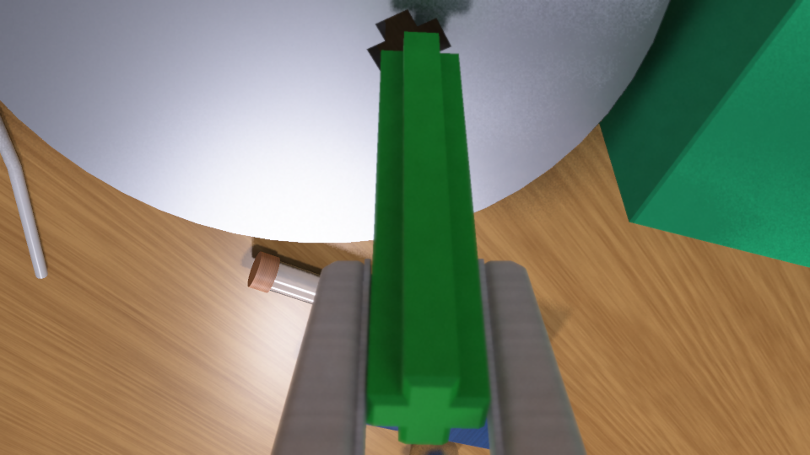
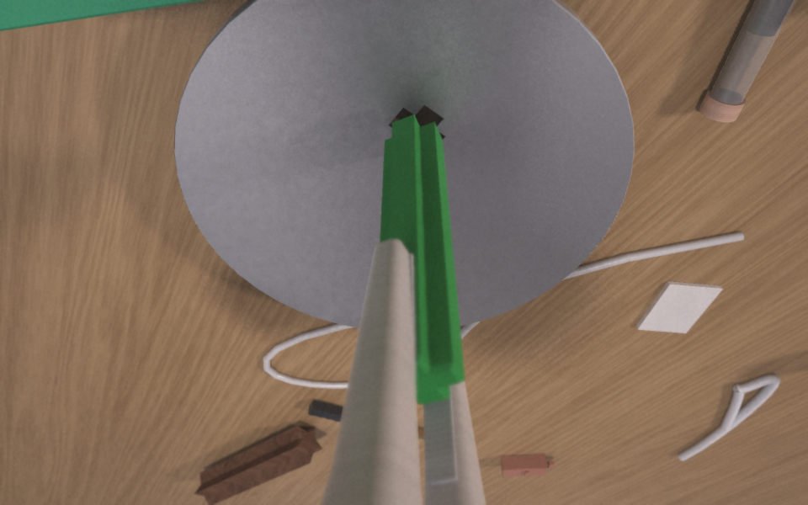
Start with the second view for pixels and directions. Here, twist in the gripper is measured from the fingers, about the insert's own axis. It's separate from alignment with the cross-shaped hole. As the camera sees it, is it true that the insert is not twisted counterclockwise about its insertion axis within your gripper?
Yes
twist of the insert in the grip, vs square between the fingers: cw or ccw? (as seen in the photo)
cw
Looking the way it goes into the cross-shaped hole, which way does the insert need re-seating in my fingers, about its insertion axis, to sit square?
Counterclockwise
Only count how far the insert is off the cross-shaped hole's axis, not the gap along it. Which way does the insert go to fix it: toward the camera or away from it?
Away from the camera, 2 mm.
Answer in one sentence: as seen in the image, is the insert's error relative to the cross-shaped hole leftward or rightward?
Its error is leftward.
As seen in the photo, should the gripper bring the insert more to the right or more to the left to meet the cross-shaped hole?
It should bring it more to the right.
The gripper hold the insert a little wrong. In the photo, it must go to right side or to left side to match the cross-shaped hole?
Right side
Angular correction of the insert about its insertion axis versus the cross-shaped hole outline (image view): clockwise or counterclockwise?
counterclockwise
